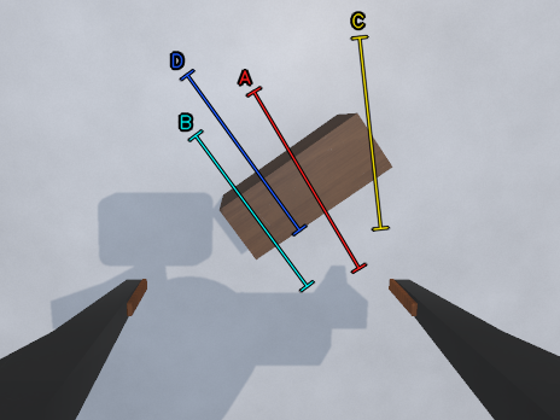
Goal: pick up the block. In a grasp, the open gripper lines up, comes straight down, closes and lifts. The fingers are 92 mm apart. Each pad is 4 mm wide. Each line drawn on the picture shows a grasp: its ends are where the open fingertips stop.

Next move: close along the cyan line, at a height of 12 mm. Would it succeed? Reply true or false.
true
